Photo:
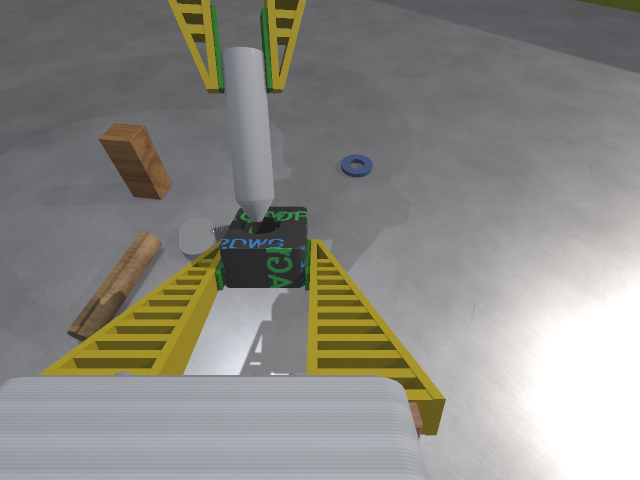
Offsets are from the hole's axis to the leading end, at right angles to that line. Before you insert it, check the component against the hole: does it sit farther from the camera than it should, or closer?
Closer
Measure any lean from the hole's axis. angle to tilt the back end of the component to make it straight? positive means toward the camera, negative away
+14°
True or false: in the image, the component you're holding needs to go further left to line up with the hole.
False
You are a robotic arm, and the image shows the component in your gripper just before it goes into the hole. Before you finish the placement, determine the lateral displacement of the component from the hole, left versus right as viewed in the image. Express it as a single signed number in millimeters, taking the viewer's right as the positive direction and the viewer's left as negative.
-1.5 mm
